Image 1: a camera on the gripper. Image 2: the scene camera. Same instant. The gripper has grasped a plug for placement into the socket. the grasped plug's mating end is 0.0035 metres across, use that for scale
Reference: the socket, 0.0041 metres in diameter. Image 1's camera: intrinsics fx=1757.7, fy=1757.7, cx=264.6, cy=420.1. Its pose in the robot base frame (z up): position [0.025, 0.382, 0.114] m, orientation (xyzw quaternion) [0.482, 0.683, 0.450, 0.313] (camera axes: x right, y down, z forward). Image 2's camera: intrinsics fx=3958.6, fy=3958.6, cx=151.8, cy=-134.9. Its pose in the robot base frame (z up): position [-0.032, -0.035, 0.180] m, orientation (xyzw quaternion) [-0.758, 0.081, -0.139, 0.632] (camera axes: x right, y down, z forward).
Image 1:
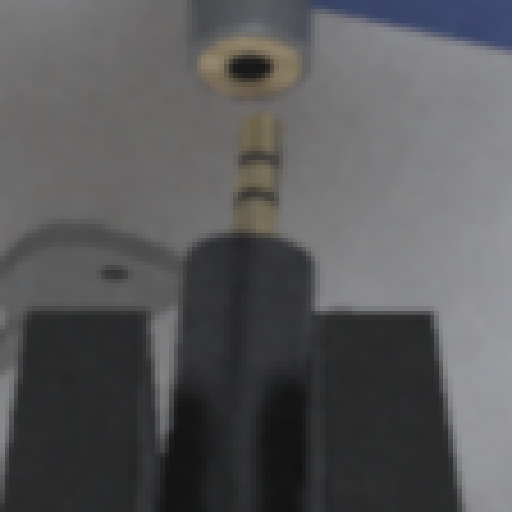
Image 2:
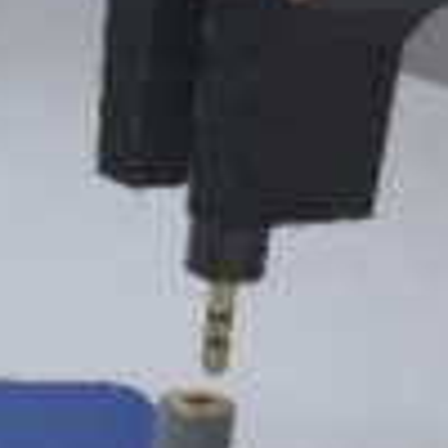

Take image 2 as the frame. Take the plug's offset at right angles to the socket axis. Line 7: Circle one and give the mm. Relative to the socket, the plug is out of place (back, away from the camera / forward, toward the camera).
Back, away from the camera, 3 mm

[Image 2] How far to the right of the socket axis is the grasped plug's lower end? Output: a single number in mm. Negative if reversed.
2

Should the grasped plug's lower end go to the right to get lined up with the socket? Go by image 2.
no

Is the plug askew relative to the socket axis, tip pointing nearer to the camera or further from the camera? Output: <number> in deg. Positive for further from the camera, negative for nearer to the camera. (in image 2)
6

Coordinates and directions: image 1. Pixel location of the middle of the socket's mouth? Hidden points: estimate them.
(249, 67)

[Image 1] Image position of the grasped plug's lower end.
(263, 121)

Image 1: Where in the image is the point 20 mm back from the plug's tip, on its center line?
(245, 336)

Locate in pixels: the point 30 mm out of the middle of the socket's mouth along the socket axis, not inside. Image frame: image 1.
(250, 412)

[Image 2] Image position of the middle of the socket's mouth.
(197, 400)

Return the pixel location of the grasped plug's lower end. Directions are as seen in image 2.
(213, 372)

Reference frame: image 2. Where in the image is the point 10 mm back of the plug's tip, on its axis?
(221, 299)

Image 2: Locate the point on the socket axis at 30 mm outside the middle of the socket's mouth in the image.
(223, 172)

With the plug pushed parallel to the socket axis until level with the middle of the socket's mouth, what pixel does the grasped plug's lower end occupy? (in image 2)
(210, 396)

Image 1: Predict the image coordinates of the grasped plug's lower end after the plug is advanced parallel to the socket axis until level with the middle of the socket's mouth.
(263, 88)
